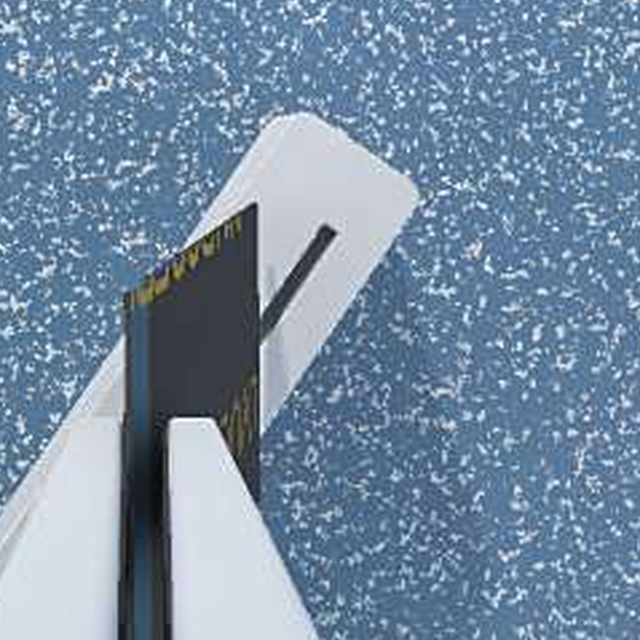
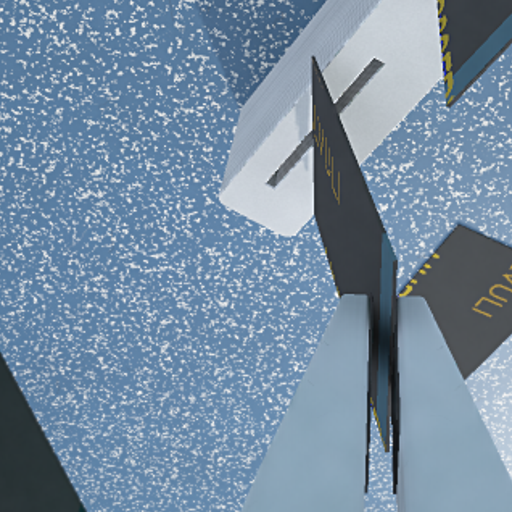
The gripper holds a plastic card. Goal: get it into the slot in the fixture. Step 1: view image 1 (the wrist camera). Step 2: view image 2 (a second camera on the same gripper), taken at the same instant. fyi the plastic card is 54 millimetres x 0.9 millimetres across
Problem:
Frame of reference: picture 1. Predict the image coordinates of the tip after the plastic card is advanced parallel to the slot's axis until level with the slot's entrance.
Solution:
(255, 347)
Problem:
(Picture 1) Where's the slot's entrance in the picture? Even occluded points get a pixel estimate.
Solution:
(245, 355)
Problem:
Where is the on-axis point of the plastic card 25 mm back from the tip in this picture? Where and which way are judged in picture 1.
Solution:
(229, 385)
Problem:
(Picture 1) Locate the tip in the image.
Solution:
(257, 350)
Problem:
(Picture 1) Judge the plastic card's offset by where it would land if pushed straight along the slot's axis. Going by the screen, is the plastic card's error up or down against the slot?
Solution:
The error is up on the screen.
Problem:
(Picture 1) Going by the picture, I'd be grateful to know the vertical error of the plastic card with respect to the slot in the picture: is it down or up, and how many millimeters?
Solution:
Up, 1.5 mm
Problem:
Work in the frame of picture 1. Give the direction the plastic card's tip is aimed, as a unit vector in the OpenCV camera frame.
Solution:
[0.26, -0.04, 0.97]
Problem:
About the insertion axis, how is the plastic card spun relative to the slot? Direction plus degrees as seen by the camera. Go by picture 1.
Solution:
CCW 35°
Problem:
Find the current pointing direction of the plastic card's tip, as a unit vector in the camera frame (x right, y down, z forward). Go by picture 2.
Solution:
[-0.25, -0.48, 0.84]
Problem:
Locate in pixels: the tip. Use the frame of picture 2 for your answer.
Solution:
(314, 139)
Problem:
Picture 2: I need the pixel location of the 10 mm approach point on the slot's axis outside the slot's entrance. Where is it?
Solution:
(319, 148)
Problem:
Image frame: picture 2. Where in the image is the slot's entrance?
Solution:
(321, 126)
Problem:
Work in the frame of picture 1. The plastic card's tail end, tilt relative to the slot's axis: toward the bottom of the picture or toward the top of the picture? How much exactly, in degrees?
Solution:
5° down
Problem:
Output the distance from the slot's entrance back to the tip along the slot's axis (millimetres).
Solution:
4.0
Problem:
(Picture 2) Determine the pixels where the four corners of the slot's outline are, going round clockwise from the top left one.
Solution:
(374, 58), (383, 64), (274, 188), (265, 183)
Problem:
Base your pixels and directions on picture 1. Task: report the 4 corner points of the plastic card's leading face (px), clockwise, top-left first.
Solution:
(253, 209), (258, 209), (260, 490), (255, 490)
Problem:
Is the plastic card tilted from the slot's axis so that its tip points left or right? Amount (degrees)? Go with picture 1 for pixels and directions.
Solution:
15° right
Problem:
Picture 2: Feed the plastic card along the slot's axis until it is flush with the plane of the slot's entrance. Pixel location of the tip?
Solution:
(315, 130)
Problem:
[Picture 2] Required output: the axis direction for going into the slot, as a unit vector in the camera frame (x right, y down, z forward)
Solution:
[0.01, -0.56, 0.83]
